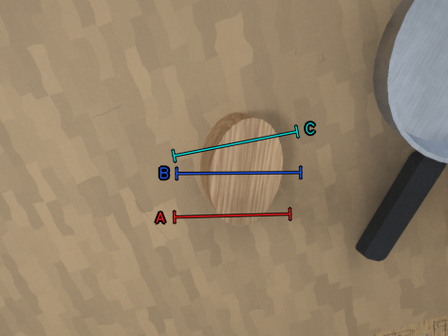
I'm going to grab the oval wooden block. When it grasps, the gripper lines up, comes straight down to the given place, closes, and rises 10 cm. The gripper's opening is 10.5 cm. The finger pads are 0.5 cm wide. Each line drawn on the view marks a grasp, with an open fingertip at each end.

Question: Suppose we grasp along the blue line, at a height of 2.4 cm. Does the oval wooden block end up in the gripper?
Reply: Yes.
